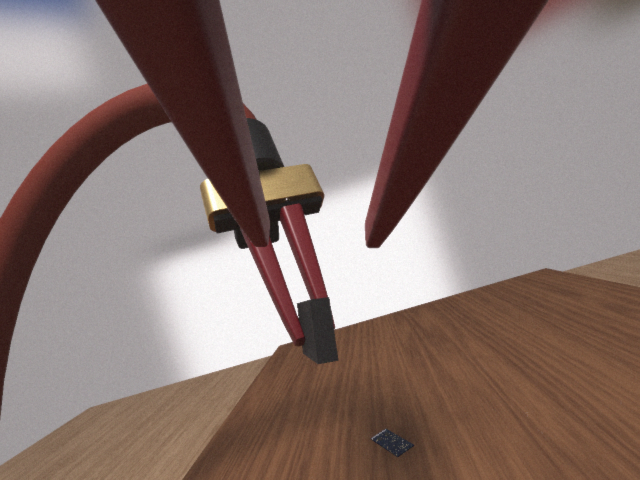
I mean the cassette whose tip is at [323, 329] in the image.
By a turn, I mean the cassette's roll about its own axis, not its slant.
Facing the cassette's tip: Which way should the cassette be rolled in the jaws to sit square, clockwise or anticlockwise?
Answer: Anticlockwise
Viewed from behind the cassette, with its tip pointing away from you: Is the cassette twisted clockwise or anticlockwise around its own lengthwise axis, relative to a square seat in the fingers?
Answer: Anticlockwise
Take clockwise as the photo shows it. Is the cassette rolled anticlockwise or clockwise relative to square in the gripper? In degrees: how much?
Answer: Clockwise, 8 degrees
